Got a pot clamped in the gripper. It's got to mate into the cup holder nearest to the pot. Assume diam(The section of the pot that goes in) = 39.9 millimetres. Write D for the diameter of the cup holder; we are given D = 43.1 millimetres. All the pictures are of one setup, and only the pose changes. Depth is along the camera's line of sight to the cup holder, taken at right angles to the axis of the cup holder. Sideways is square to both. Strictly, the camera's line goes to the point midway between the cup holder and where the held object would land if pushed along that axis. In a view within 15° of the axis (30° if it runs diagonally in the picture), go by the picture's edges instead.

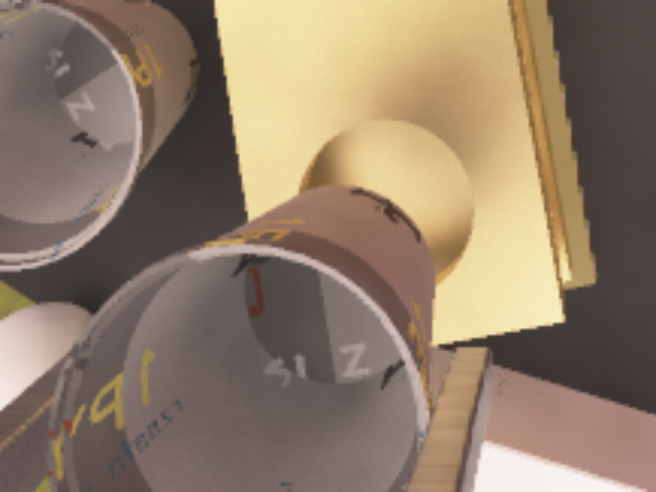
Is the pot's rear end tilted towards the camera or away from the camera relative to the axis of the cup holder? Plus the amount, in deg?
0°

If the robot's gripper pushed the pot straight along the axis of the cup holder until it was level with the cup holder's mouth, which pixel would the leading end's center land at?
(384, 211)

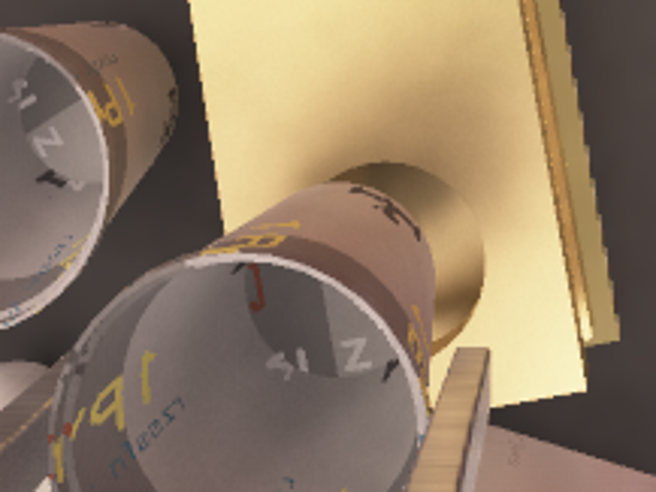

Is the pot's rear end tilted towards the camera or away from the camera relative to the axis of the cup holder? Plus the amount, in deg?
Away, 2°

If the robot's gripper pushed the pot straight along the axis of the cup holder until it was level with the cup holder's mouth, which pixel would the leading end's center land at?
(352, 258)

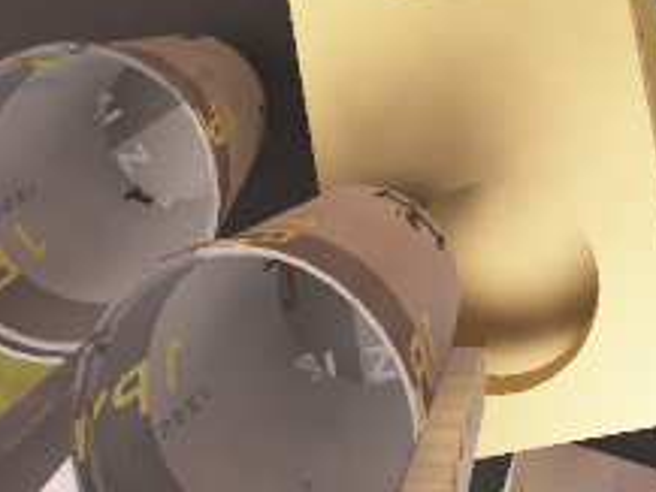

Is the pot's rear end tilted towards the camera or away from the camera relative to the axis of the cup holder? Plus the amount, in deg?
Away, 3°

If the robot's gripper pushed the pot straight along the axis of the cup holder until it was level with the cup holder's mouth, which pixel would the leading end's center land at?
(370, 276)

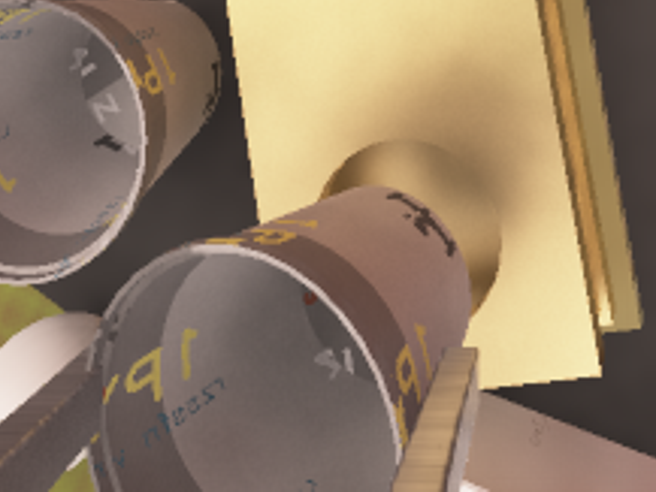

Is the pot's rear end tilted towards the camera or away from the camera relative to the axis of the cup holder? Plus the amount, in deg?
Away, 6°

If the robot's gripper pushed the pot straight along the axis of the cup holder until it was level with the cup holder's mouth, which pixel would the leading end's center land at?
(405, 252)

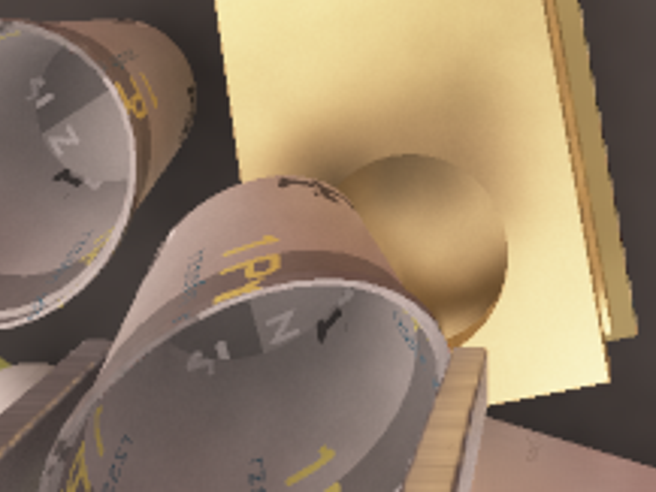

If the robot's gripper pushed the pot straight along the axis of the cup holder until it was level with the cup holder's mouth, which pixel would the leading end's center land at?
(284, 238)

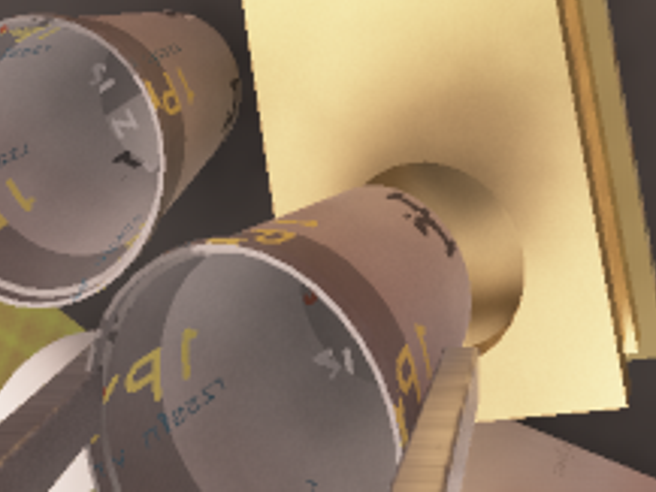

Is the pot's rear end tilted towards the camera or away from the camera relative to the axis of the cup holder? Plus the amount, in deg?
Away, 5°

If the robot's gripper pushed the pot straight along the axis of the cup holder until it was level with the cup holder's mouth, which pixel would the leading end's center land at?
(400, 260)

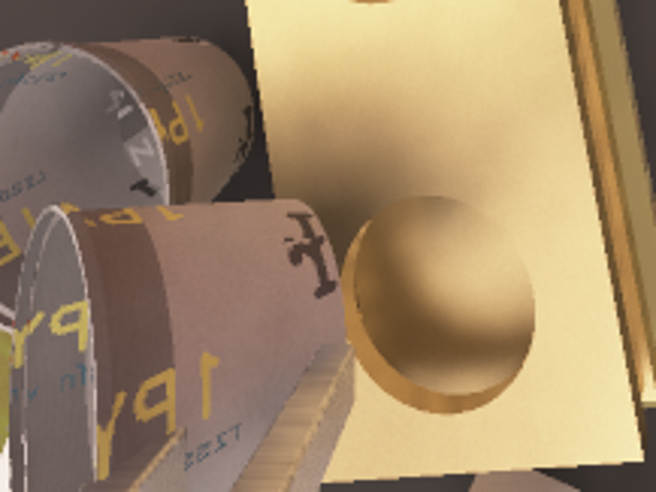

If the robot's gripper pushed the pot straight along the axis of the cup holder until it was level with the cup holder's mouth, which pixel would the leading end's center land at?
(332, 275)

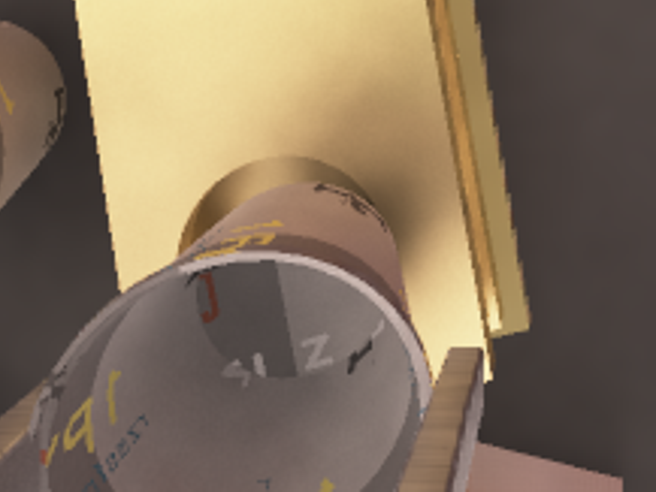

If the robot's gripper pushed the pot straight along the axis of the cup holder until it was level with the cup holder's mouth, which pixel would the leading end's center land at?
(302, 272)
